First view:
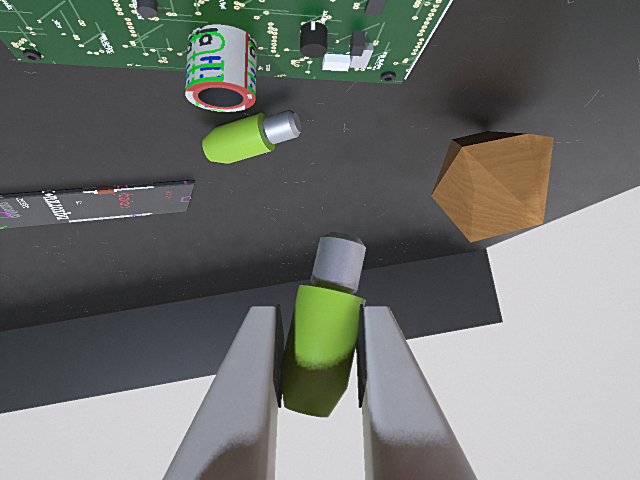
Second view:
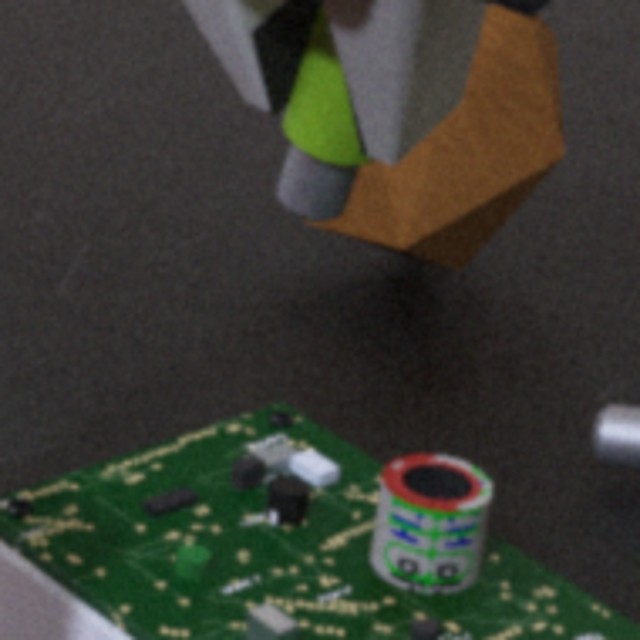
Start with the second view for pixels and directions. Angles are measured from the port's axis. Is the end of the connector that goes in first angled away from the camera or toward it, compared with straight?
away
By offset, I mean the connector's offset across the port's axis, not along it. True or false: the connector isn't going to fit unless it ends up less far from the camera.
True
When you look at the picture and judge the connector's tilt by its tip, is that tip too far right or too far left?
The tip is too far left.
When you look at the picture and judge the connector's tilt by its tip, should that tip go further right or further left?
The tip should go further right.
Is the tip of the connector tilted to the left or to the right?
The tip is tilted to the left.
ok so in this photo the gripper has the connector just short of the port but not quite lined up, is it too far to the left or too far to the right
too far to the left
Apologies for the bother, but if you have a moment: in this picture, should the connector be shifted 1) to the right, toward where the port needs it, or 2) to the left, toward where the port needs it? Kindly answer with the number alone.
1
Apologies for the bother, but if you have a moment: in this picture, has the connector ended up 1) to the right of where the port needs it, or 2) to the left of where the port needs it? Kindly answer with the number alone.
2
